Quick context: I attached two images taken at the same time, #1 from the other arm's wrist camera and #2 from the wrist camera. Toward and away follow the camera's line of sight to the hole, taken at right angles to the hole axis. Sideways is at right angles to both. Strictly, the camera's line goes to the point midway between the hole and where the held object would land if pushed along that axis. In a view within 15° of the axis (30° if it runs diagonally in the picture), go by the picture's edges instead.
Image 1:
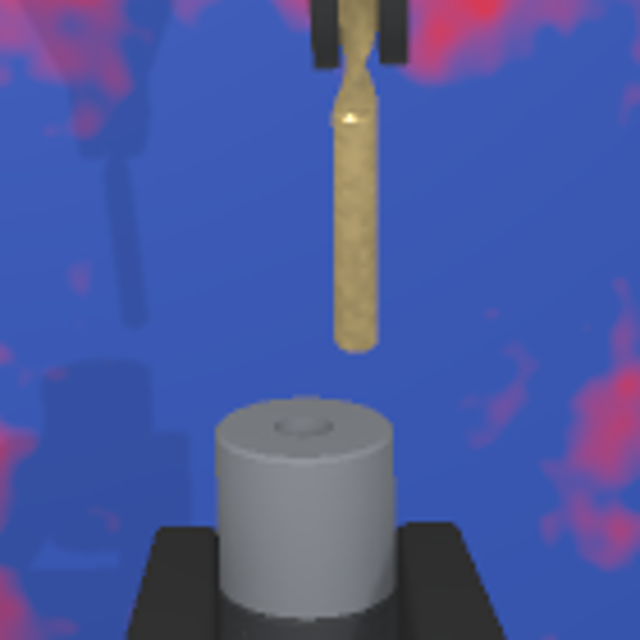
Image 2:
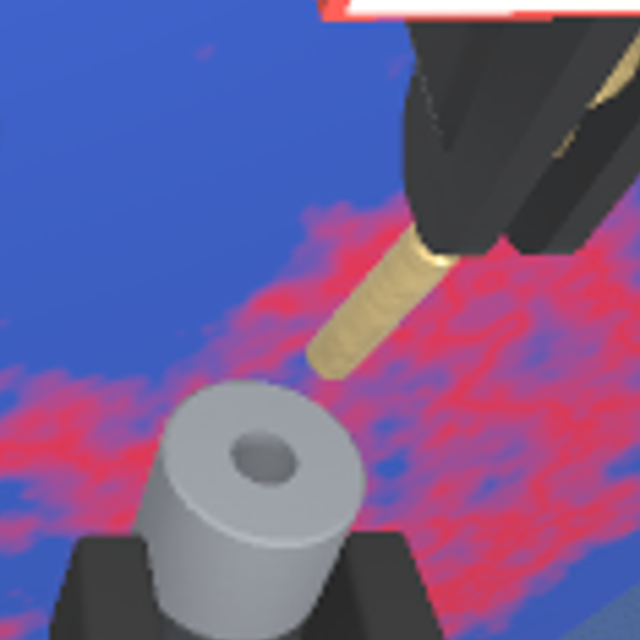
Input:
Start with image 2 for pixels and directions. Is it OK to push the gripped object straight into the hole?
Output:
Not yet. Swing the gripped object's tail end 8° to the left and 16° away from the viewer, pivoting on its leading end. Shift the gripped object 1.7 mm to the left and 6.6 mm toward the viewer. Then push it straight in.
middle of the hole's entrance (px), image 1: (303, 426)
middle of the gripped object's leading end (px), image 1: (356, 342)
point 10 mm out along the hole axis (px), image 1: (301, 313)
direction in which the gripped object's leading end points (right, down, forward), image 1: [0.06, 0.86, 0.50]
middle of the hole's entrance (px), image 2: (264, 458)
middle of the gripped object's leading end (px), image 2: (329, 358)
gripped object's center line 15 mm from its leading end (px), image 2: (397, 284)
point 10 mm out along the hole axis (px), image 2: (295, 377)
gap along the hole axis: 5.7 mm
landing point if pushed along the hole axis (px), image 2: (311, 403)
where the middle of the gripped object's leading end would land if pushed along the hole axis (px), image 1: (357, 405)
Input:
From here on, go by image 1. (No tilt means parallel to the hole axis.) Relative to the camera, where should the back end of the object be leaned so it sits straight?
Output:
Away from the camera
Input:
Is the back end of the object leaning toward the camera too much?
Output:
Yes
